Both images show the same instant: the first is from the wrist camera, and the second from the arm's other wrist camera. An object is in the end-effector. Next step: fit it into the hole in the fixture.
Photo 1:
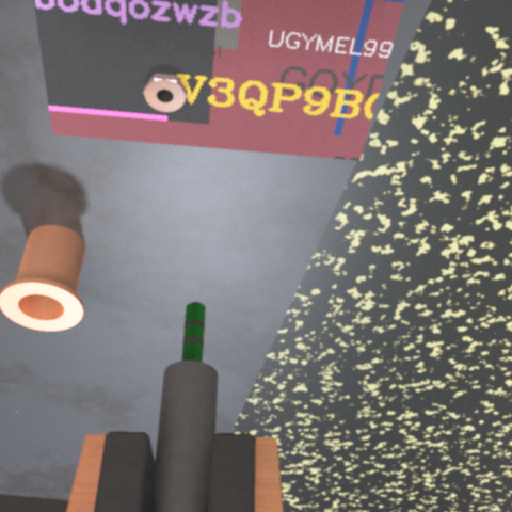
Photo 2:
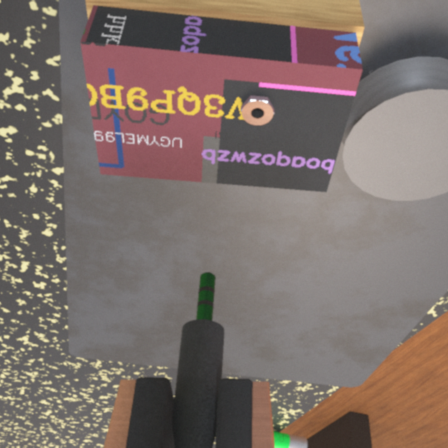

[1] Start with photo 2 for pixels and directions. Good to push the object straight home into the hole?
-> Not yet. Move the object 10.8 mm right. Then slide it straight in.
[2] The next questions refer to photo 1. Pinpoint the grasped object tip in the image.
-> (195, 305)
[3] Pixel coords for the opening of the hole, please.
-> (165, 95)
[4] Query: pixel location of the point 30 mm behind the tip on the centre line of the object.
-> (184, 467)
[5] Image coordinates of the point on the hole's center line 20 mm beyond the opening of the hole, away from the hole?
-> (156, 155)
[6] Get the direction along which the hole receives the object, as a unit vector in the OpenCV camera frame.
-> [0.00, -0.76, 0.65]
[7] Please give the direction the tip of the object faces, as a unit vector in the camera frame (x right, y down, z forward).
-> [-0.01, -0.76, 0.65]
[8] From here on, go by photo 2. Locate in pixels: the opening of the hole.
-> (257, 113)
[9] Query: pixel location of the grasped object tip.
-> (208, 275)
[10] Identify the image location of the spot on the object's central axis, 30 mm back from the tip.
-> (197, 403)
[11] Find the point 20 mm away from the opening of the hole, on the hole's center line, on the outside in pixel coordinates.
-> (257, 161)
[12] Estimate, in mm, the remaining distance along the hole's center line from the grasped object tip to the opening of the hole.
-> 57.8 mm
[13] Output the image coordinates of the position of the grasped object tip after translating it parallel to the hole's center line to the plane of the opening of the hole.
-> (220, 110)
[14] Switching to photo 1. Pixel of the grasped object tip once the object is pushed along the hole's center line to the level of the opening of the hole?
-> (212, 99)
